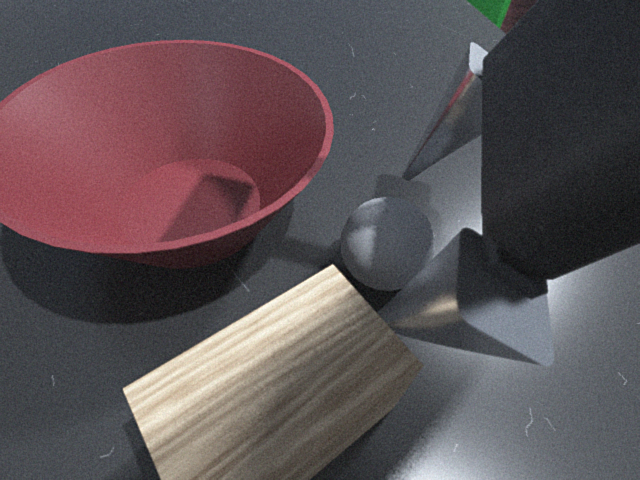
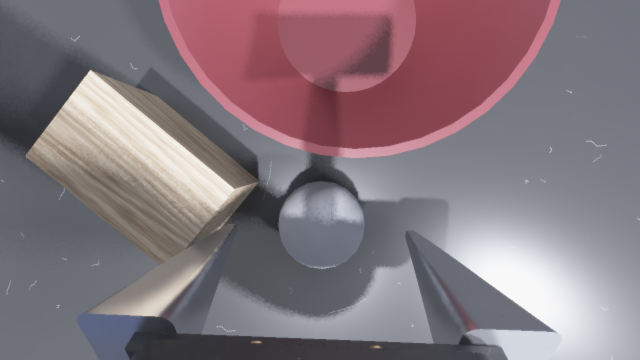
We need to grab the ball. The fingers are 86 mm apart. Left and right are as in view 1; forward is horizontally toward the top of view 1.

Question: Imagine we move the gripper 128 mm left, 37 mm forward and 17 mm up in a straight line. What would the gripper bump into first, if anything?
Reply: The block
